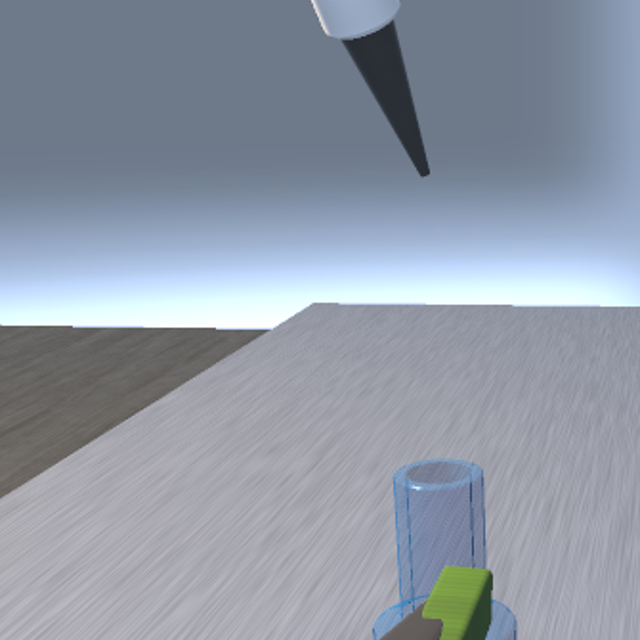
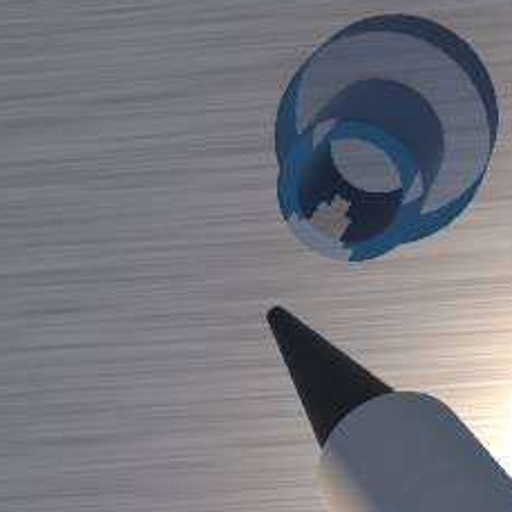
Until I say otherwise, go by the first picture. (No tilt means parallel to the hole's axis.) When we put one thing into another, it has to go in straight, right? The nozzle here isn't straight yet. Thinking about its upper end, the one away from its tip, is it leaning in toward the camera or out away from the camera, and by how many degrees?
In toward the camera, 24 degrees.
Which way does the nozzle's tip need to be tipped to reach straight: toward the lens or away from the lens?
Toward the lens, by 24°.
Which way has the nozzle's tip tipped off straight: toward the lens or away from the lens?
Away from the lens, by 24°.
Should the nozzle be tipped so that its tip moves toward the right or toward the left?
Its tip should move toward the left.
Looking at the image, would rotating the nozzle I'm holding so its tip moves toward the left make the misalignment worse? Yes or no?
No
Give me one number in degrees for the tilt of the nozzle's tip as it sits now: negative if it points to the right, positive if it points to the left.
-18°
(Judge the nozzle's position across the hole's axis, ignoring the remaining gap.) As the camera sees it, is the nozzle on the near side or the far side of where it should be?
the near side
